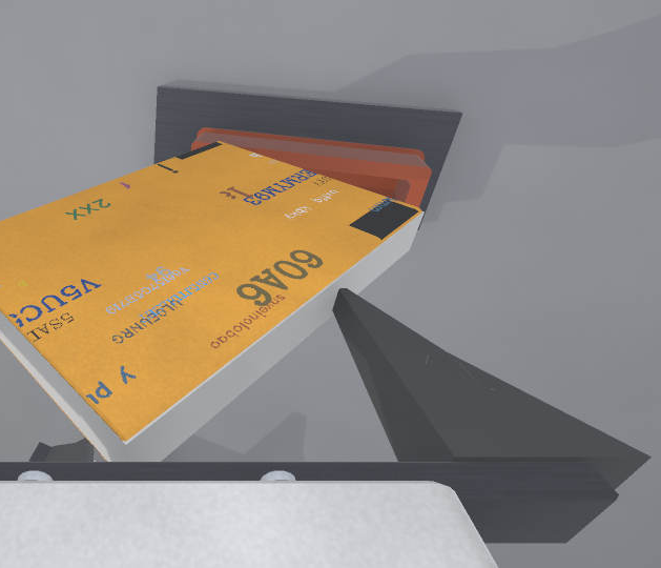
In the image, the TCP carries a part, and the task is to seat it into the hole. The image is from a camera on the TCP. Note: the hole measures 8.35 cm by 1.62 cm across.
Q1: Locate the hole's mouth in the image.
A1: (298, 186)
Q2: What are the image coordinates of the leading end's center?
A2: (300, 189)
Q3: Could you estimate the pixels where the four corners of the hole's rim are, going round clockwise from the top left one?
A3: (203, 155), (412, 180), (398, 219), (199, 192)
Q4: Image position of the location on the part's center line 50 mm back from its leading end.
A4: (206, 238)
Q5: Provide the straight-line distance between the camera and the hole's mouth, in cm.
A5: 19.9 cm
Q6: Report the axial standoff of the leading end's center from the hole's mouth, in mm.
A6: 26.8 mm
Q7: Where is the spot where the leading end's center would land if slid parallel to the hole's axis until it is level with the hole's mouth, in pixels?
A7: (300, 170)
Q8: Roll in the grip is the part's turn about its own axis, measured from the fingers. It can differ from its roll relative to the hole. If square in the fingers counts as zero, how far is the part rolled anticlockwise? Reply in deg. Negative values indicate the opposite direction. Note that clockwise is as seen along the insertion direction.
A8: 1
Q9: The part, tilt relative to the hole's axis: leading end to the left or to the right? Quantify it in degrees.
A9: Right, 33°
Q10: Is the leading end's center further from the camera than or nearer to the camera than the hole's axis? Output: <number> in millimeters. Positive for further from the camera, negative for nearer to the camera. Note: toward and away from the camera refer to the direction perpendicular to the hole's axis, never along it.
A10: -7.0
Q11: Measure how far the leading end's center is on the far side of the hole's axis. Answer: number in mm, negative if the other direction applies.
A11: -7.0
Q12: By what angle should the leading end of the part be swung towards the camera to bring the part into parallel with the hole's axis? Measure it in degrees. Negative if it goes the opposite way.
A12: -2
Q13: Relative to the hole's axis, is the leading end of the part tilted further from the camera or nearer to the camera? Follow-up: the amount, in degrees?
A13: Nearer, 2°
